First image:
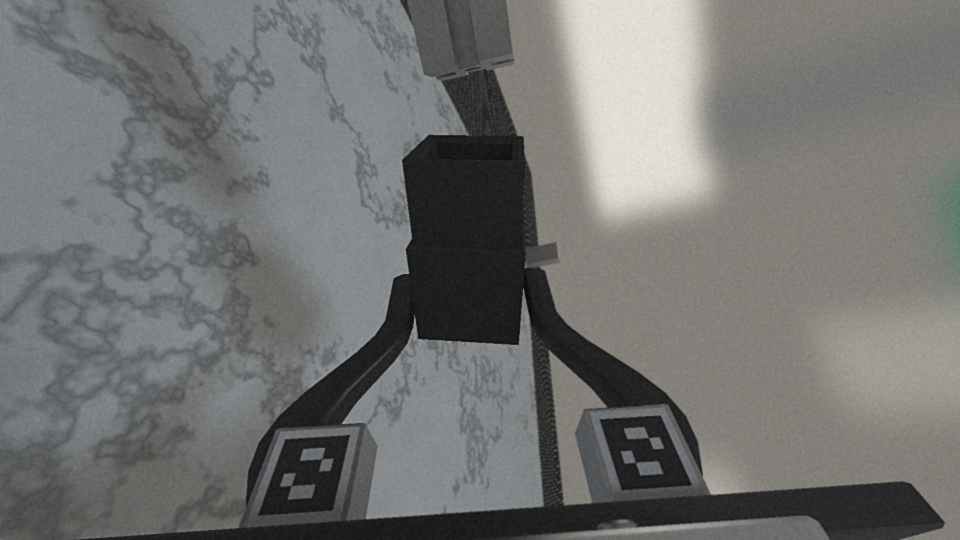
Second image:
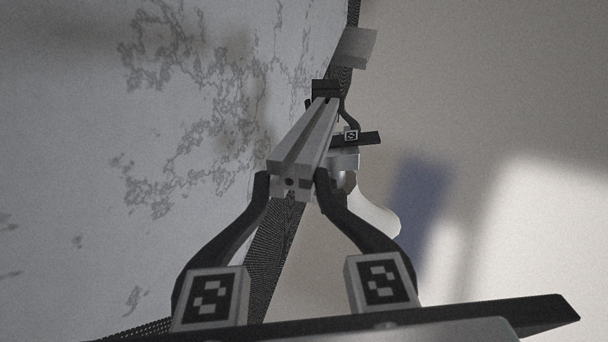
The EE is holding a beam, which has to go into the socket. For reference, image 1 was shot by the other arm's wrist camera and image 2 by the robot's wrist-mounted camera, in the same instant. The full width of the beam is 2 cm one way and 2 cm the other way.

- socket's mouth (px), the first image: x=470, y=146
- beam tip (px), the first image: x=473, y=69
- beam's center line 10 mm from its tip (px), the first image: x=464, y=20
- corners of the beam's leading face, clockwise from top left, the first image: x=423, y=74, x=513, y=53, x=514, y=64, x=442, y=81
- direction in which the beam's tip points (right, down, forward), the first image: [0.19, 0.90, 0.41]
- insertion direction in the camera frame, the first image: [0.00, 0.84, 0.54]
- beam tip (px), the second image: x=327, y=108
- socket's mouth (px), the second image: x=326, y=110
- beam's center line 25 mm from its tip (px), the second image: x=323, y=116
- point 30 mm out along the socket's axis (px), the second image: x=327, y=123
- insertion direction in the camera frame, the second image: [0.03, -0.62, 0.78]
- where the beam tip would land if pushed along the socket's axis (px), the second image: x=326, y=102
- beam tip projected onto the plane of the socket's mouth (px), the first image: x=474, y=139

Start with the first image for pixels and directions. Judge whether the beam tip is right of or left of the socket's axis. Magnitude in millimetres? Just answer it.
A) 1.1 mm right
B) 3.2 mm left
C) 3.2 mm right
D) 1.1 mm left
A

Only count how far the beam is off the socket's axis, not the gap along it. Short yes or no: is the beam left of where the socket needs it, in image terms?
No

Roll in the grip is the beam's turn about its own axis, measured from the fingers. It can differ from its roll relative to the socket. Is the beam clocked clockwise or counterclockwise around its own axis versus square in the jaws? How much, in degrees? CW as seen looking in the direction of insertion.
clockwise, 2 deg

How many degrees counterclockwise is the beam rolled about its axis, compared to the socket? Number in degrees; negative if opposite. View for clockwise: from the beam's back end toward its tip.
0

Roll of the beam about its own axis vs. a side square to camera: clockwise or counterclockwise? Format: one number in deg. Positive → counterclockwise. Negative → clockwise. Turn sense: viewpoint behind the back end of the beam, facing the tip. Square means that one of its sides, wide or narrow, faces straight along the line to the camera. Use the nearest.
-6

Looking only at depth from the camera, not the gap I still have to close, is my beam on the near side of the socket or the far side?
It's on the far side.

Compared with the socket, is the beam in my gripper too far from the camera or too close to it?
It's too far from the camera.

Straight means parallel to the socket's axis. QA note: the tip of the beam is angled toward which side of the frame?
Right

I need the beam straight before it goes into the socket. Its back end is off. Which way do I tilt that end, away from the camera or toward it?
Toward the camera.
